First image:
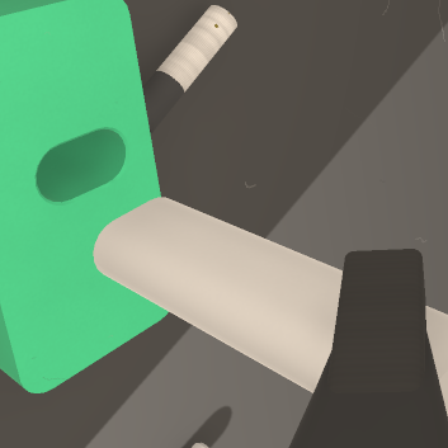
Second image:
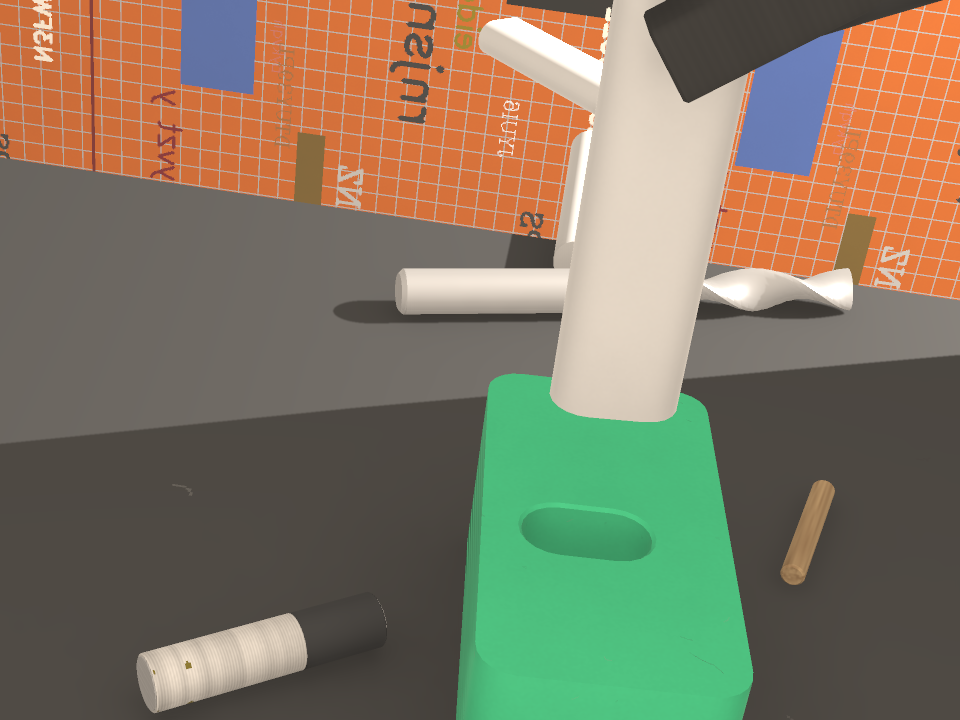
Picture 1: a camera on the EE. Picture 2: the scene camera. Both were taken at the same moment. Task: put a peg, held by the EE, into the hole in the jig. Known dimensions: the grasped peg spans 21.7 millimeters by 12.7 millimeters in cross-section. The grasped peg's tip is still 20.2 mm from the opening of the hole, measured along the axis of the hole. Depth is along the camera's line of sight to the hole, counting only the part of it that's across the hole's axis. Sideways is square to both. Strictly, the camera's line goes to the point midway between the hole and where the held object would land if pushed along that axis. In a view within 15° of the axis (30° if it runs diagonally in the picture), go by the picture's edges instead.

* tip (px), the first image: (138, 235)
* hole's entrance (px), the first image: (84, 165)
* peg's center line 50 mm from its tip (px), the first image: (310, 319)
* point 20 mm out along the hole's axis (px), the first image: (136, 187)
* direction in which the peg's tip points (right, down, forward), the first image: [-0.77, -0.15, 0.62]
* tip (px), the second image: (613, 399)
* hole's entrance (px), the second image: (587, 531)
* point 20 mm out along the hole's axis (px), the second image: (605, 433)
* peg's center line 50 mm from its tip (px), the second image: (664, 124)
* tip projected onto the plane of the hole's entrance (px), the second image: (595, 495)
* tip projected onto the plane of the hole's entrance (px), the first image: (86, 210)

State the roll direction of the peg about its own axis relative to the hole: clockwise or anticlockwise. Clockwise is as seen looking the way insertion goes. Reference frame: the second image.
anticlockwise

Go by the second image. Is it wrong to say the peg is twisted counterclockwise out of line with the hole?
No

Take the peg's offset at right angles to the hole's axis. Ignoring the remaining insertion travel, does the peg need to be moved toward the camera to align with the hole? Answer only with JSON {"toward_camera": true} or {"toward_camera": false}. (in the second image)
{"toward_camera": true}

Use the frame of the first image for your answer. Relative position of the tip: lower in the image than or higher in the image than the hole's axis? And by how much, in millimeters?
lower, 8.8 mm

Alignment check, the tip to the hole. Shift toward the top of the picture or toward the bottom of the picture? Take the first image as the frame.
up

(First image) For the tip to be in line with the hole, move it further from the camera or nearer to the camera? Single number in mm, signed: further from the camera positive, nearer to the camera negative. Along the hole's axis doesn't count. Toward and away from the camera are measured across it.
-6.3

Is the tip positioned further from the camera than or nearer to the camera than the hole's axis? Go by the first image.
further
